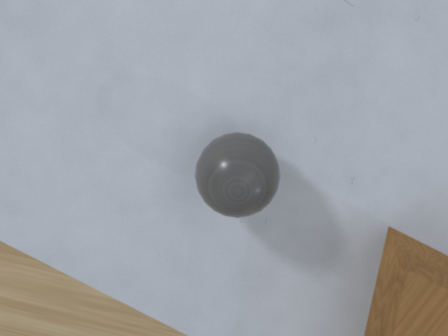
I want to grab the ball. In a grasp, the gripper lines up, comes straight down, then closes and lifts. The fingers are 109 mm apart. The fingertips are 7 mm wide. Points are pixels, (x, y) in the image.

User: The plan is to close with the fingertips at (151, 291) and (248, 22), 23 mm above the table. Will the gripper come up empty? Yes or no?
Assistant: Yes
